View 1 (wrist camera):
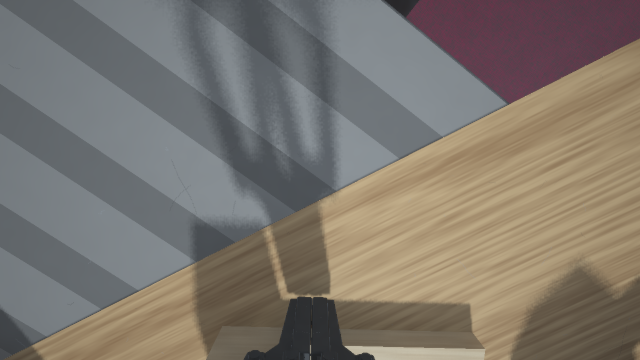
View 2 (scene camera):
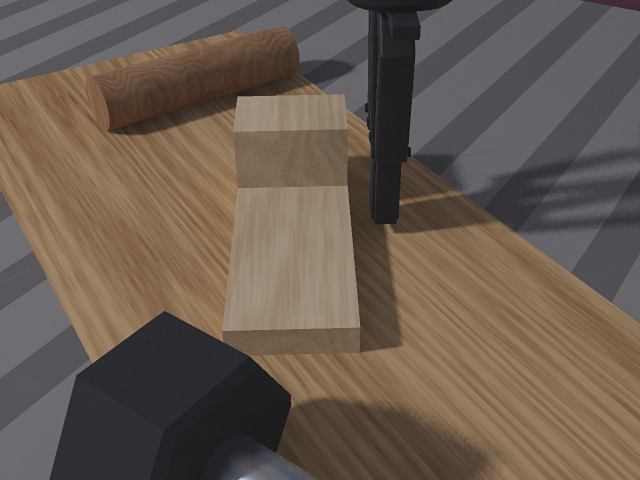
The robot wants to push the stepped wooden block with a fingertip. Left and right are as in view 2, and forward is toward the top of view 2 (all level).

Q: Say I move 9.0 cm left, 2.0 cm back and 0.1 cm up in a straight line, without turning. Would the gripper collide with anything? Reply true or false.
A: true
